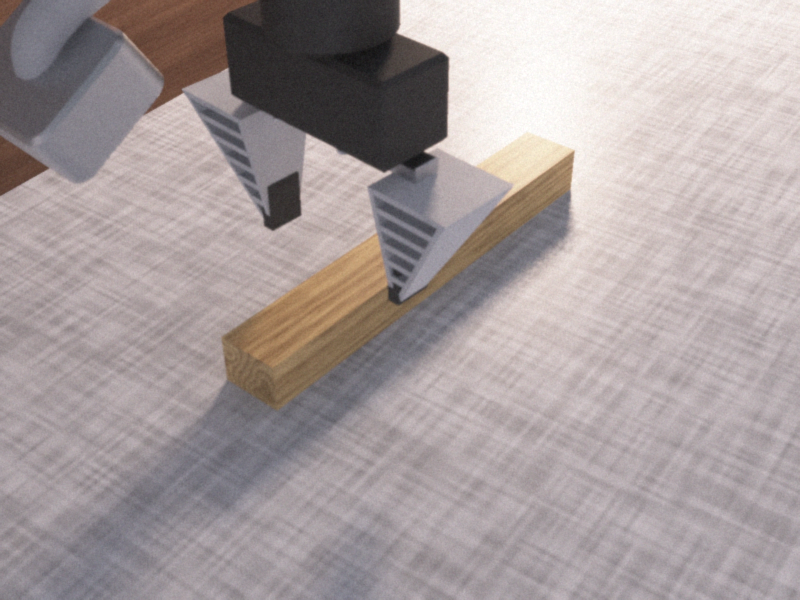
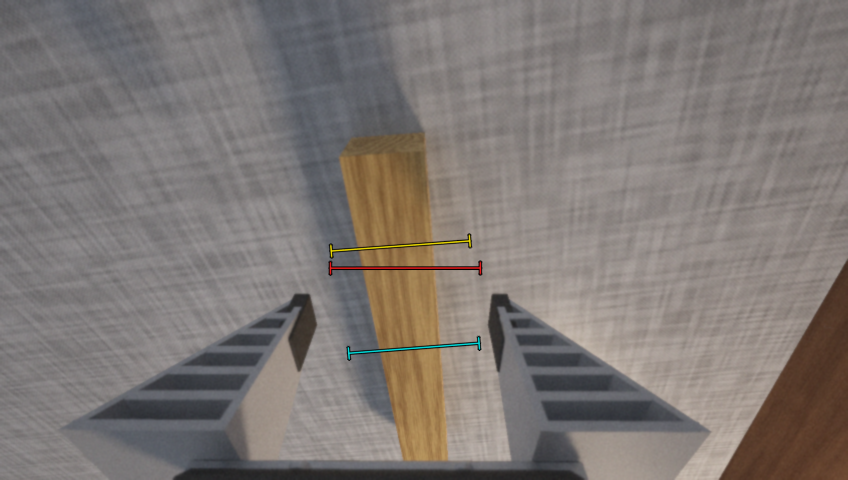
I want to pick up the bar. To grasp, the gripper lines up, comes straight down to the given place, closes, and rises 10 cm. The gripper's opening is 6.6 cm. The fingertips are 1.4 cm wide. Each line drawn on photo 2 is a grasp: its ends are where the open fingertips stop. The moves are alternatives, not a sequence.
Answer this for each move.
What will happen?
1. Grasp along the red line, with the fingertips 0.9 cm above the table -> It's held firmly, and lifts cleanly.
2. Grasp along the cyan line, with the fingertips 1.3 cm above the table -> It's held firmly, and lifts cleanly.
